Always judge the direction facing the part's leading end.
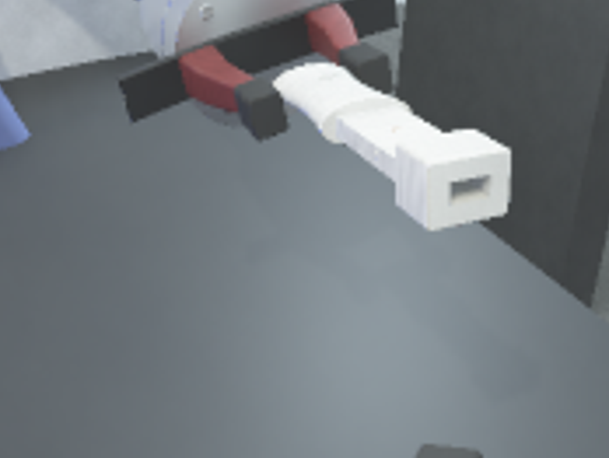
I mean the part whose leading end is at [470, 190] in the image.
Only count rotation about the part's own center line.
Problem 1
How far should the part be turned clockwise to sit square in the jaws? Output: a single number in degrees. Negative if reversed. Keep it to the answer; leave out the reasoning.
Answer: -10.8
